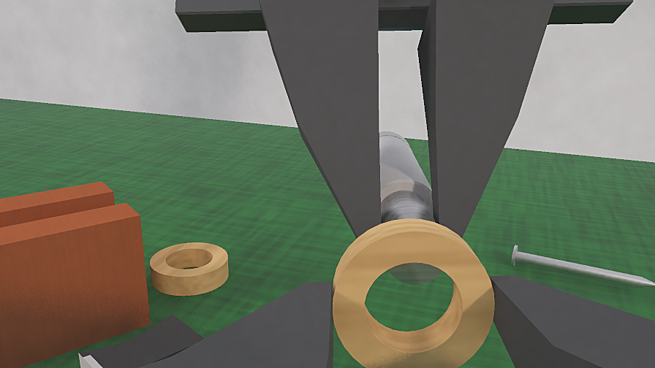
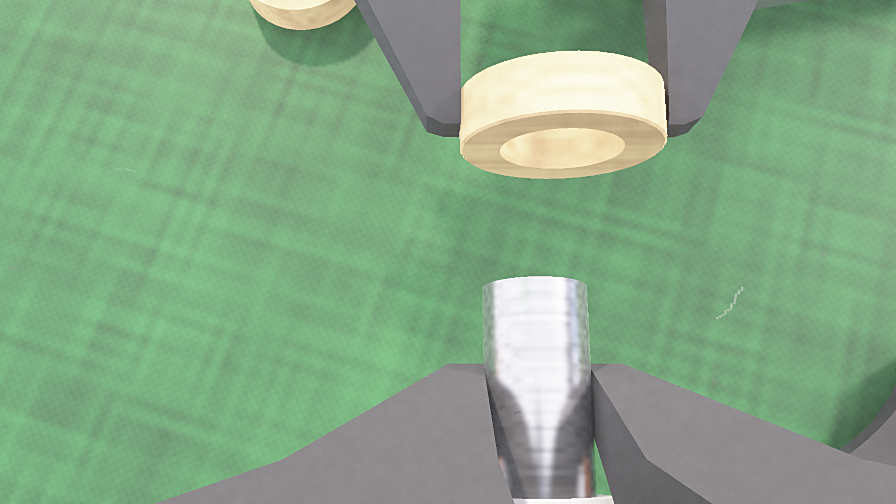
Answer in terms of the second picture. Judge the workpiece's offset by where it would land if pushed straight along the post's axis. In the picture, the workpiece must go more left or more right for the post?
More left

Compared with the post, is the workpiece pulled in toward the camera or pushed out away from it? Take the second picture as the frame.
Pulled in

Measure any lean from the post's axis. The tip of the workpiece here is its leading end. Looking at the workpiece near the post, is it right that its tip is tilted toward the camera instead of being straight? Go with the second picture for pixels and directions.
No
